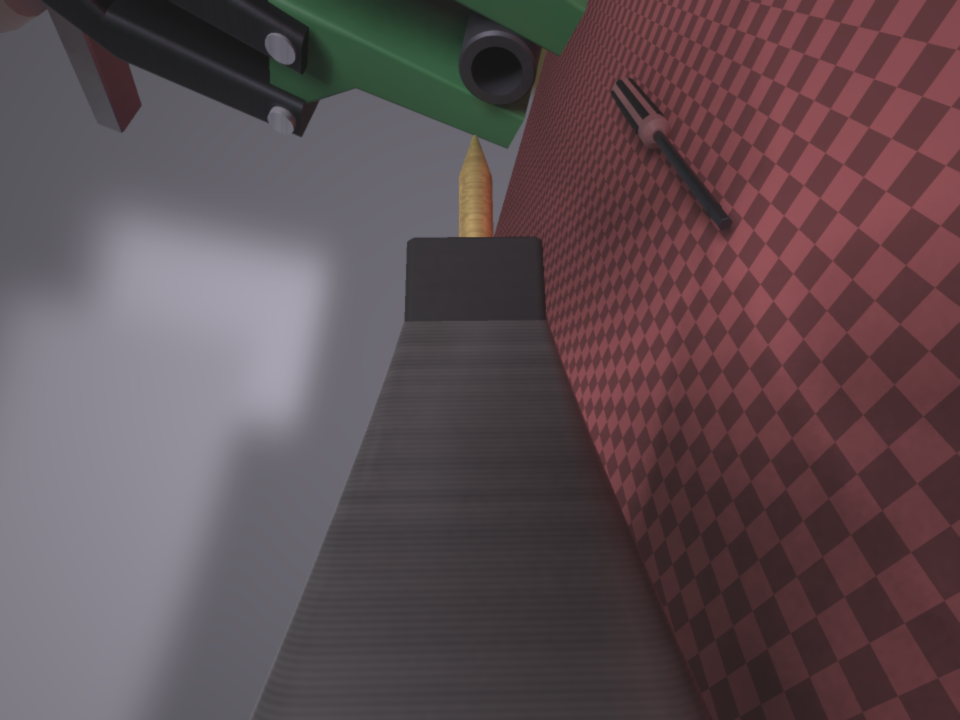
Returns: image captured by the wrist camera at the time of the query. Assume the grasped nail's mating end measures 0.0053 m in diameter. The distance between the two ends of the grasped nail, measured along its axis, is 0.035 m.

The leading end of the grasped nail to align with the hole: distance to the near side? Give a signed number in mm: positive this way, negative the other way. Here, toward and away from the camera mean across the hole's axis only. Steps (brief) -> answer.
Tip at (474, 136), hole at (496, 72)
Gap along the axis ≈ 1.9 mm
Pushed straight in, it lands at (476, 128)
Its miss has a component of 59.6 px to the far side
Scale that way ≈ 5.54 px/mm
Offset = 59.6 / 5.54 = 10.8 mm
Answer: +10.8

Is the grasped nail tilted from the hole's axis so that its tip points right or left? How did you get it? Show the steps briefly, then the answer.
Tip at (474, 136)
10 mm back along its center line: (475, 189)
If it were straight, that would be at (465, 183)
The difference has a component of 11.3 px right
At about 6.38 px/mm, that's 11.3 / 6.38 = 1.8 mm
Its tail end leans asin(1.8 / 10) = 10° that way, so its tip points left
Answer: left

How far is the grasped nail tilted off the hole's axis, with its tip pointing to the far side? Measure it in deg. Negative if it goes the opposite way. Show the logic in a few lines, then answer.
Tip at (474, 136)
10 mm back along its center line: (475, 189)
If it were straight, that would be at (465, 183)
The difference has a component of 4.6 px to the far side
At about 4.53 px/mm, that's 4.6 / 4.53 = 1.0 mm
Its tail end leans asin(1.0 / 10) = 6° that way, so its tip points to the near side
Answer: -6

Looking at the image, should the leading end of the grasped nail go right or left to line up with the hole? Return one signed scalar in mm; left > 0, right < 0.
-1.3

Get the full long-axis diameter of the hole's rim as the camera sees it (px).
53 px

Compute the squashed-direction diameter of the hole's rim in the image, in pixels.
48 px

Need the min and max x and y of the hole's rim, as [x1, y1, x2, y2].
[471, 46, 522, 95]

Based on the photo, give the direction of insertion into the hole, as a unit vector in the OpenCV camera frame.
[0.14, -0.90, 0.40]

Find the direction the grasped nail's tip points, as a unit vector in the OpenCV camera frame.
[-0.01, -0.96, 0.29]

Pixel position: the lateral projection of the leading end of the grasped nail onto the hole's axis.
(495, 80)

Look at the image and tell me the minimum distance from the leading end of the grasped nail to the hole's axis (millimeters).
10.8 mm
